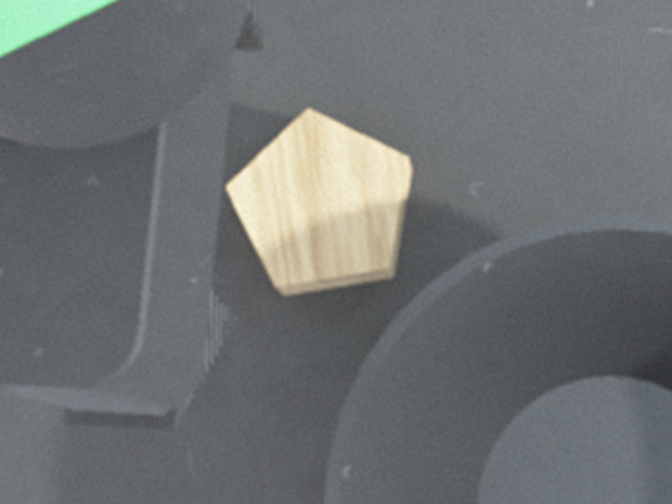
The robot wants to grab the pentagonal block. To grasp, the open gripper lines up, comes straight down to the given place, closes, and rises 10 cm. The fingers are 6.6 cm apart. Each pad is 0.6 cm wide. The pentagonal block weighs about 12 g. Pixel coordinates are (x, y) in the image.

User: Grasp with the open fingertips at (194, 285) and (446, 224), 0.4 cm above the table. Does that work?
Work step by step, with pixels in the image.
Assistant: Way in: clear.
The fingers overlap it by 1.1 cm from their tips.
Width at the pads: 3.5 cm
Once gripped, the pads press on it about 20° from head-on.
Weight: about 12 g
Center of mass: (324, 206), 1.1 cm horizontally from the middle of where it's gripped
The pads can hold that.
Answer: Yes.
